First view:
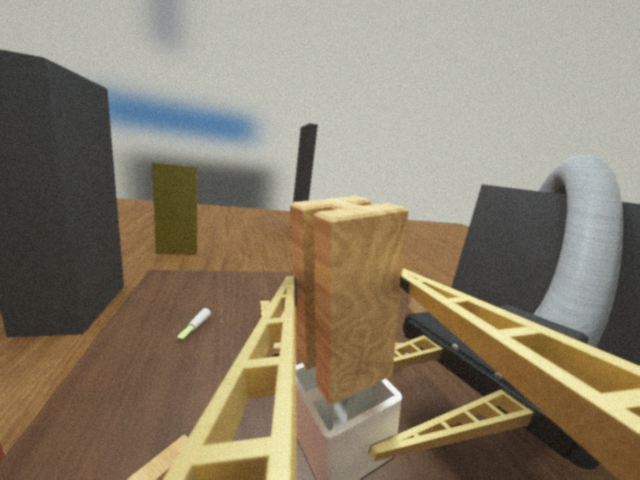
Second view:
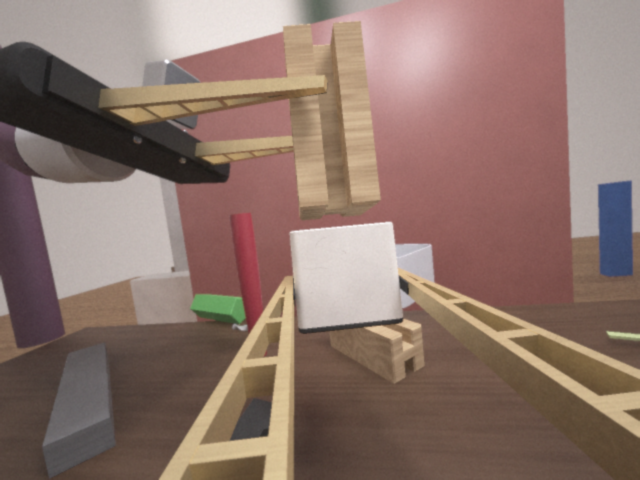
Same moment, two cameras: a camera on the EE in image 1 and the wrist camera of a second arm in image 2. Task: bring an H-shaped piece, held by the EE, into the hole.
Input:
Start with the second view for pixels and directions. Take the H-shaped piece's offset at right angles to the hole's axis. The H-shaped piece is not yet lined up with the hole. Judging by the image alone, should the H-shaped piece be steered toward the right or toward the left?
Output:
Toward the left
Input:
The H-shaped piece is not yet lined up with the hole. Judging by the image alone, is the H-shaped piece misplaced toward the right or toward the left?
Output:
Toward the right
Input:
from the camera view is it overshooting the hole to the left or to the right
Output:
to the right
